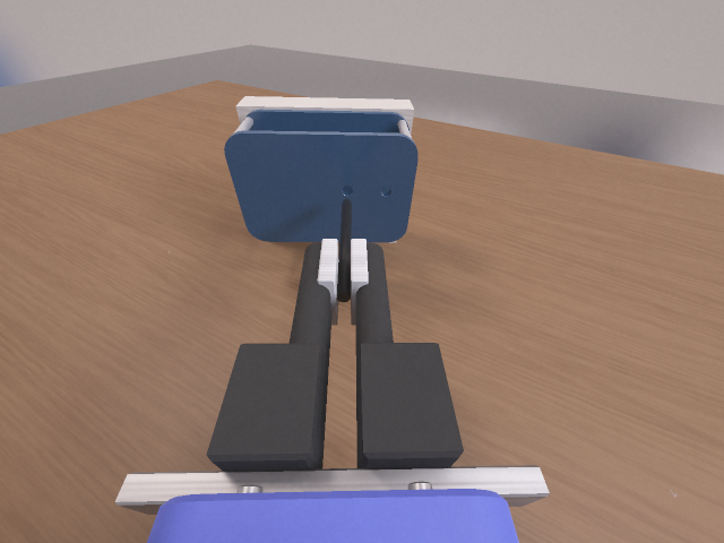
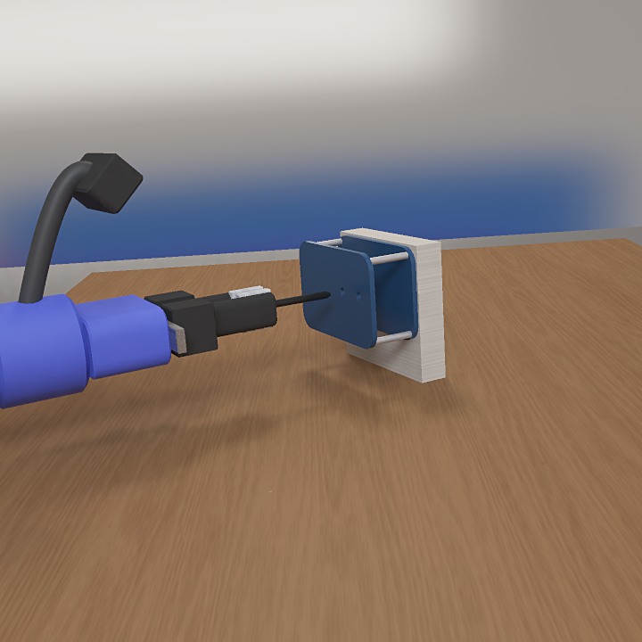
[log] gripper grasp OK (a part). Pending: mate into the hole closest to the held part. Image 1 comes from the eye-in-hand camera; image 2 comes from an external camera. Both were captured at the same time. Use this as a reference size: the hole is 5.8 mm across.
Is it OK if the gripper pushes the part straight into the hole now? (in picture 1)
Yes. It's lined up and straight, so slide it straight in.
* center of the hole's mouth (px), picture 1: [347, 191]
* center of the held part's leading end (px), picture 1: [346, 200]
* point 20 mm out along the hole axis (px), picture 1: [346, 210]
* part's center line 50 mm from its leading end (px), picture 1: [344, 261]
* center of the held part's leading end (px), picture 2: [329, 294]
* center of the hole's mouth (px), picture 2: [342, 291]
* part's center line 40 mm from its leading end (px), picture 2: [279, 303]
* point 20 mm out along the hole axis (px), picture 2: [318, 296]
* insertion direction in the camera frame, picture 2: [0.87, -0.17, 0.46]
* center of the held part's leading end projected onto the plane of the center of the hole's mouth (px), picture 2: [342, 291]
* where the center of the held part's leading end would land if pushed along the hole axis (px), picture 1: [347, 191]
